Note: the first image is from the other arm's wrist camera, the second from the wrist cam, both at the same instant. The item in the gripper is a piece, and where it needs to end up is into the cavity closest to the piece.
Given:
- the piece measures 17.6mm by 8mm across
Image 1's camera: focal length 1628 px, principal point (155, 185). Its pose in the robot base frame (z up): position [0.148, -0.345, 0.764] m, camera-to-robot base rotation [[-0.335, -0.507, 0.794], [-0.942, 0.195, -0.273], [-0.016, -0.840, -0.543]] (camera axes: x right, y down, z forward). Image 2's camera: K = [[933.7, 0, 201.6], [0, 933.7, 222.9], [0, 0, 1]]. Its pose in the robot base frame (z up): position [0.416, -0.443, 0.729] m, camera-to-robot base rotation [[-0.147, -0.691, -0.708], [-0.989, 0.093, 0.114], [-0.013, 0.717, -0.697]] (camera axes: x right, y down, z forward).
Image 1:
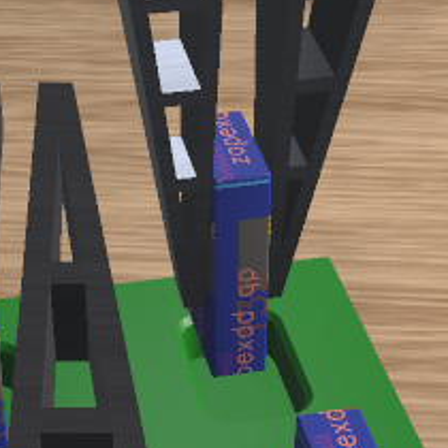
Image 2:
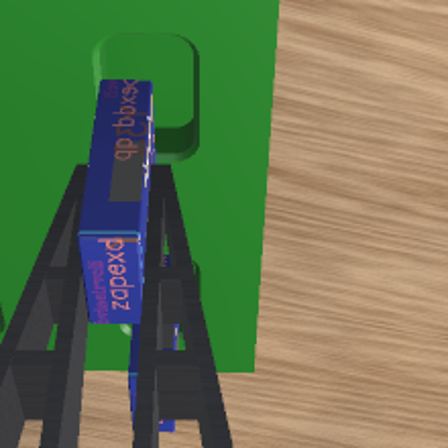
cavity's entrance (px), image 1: (242, 362)
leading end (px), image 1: (225, 338)
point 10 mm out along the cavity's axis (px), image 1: (243, 308)
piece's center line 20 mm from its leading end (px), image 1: (226, 225)
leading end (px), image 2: (129, 123)
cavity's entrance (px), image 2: (148, 101)
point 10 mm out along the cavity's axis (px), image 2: (144, 142)
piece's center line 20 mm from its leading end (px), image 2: (119, 212)
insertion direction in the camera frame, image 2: [0.01, -0.72, 0.70]
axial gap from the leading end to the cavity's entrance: 5 mm
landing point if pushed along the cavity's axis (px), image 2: (131, 102)
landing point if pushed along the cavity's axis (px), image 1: (225, 365)
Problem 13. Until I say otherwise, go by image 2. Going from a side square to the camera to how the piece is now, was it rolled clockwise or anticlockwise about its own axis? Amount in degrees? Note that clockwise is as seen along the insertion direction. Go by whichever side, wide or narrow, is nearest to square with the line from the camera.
8 degrees anticlockwise
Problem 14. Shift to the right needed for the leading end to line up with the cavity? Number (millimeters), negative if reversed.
3
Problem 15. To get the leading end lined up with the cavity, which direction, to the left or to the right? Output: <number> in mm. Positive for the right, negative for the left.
3
